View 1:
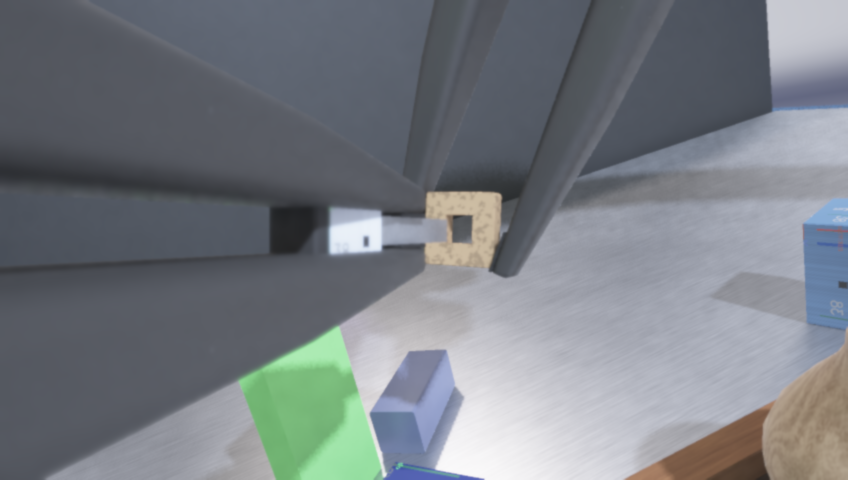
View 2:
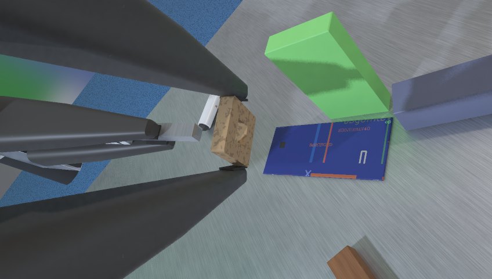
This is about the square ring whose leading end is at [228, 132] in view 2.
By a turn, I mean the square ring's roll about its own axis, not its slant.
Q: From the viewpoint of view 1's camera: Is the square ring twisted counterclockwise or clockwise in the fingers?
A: Counterclockwise
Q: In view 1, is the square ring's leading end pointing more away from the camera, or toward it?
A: Toward
